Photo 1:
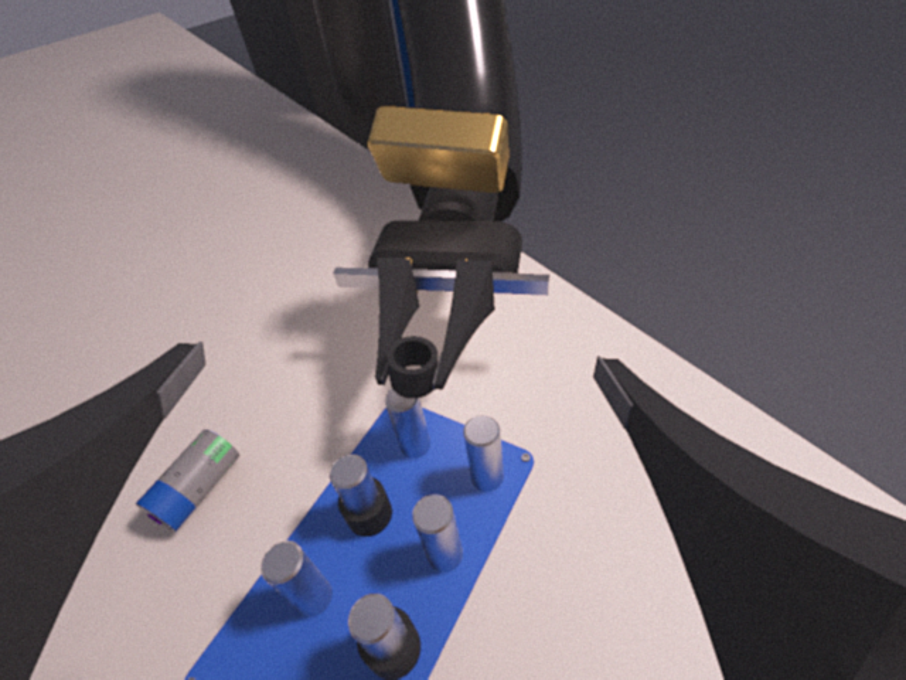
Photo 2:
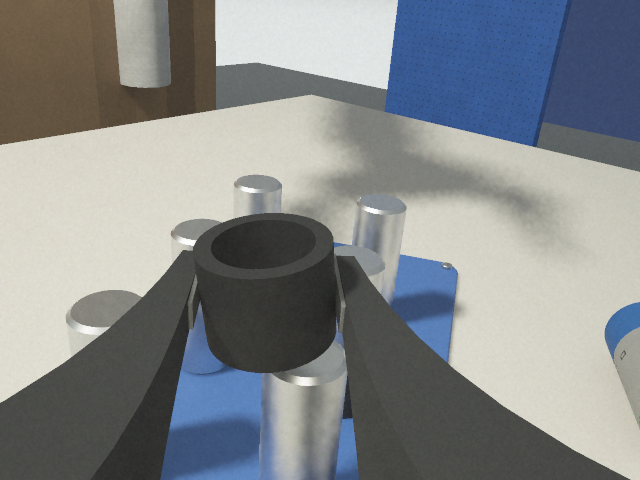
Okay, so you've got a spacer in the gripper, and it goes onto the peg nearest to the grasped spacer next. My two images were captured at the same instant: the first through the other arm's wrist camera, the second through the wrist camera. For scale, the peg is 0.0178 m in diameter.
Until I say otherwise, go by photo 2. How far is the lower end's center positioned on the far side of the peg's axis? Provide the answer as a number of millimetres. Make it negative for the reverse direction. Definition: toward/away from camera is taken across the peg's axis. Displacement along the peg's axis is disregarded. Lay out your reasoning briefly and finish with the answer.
Photo 2: lower end at x=272, y=331, peg at x=306, y=352
Photo 1: lower end at x=414, y=379, peg at x=401, y=396
Let g be the gap along the axis, d the offset away from photo 2's camera, and s the offset to the right in photo 2
s ≈ -7.0 mm
In photo 2 it looks 3.6 mm out along the axis: 0.8 g + 0.6 d + 0.02 s = 3.6
In photo 1 it looks 6.2 mm out along the axis: 0.62 g - 0.68 d + 0.39 s = 6.2
Solving: g = 8.6 mm, d = -5.3 mm
=> -5.3
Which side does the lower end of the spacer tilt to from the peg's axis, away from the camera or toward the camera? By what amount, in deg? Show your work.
Lower end at x=272, y=331
10 mm back along its center line: x=268, y=286
If it were straight, that would be at x=274, y=285
The difference has a component of 1.0 px toward the camera
At about 2.78 px/mm, that's 1.0 / 2.78 = 0.4 mm
Its top leans asin(0.4 / 10) = 2° that way, so its lower end points away from the camera
=> away, 2°
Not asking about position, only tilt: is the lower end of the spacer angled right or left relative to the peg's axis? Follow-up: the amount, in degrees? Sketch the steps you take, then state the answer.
Lower end at x=272, y=331
10 mm back along its center line: x=268, y=286
If it were straight, that would be at x=274, y=285
The difference has a component of 6.1 px left
At about 5.49 px/mm, that's 6.1 / 5.49 = 1.1 mm
Its top leans asin(1.1 / 10) = 6° that way, so its lower end points right
=> right, 6°
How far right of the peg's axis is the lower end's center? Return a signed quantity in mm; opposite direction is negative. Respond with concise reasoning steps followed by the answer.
Lower end at x=272, y=331, peg at x=306, y=352
Gap along the axis ≈ 8.6 mm
Pushed straight on, it lands at x=270, y=367
Its miss has a component of 34.6 px left
Scale that way ≈ 4.96 px/mm
Offset = 34.6 / 4.96 = 7.0 mm
=> -7.0
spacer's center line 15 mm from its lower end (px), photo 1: x=412, y=360
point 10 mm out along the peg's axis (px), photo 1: x=397, y=384
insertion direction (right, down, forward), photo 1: [0.11, 0.68, 0.73]
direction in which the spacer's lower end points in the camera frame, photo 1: [-0.01, 0.69, 0.73]
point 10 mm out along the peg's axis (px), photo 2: x=309, y=311
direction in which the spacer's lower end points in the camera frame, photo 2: [0.04, 0.88, 0.46]
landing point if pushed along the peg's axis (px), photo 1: x=416, y=390
